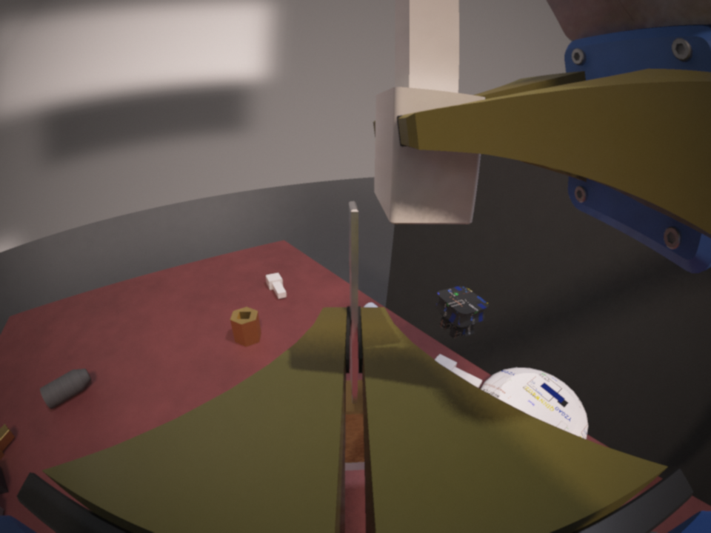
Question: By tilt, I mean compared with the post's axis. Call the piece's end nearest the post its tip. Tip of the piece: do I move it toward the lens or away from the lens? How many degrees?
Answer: Toward the lens, 2°
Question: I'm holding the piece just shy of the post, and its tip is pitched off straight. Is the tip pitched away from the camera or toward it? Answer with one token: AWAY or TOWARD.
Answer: AWAY
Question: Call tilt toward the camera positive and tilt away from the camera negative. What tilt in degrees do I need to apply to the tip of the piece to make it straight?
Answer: +2°
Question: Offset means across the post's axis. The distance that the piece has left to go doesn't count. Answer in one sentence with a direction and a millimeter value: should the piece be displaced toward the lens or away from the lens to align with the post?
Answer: It should be displaced 2.2 mm away from the lens.
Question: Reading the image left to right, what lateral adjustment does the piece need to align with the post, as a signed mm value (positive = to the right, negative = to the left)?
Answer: -11.6 mm
